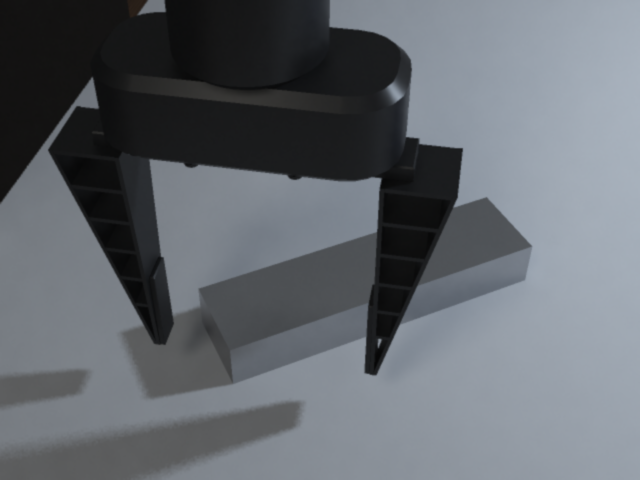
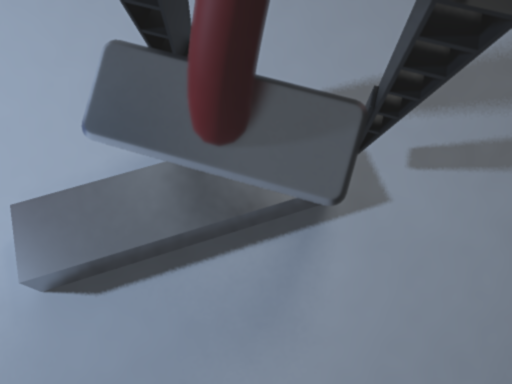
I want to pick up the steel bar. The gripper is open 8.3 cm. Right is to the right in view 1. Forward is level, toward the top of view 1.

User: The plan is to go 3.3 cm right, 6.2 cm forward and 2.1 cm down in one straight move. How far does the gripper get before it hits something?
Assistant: About 2.2 cm
